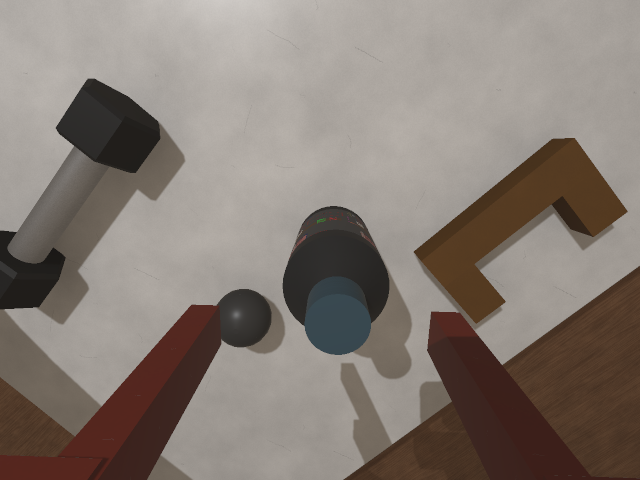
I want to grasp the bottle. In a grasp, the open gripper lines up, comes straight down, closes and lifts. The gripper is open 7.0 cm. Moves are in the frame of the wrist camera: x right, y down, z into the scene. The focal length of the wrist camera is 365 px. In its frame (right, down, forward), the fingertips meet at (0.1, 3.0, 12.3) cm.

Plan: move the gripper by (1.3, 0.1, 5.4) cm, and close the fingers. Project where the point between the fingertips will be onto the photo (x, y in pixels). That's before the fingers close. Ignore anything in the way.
(349, 303)

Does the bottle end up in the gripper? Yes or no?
Yes

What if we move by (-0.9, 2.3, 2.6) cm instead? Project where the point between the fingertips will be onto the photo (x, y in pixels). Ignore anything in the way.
(301, 368)

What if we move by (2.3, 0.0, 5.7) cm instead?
(368, 300)

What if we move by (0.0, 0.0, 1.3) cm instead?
(323, 319)

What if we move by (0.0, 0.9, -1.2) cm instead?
(324, 367)
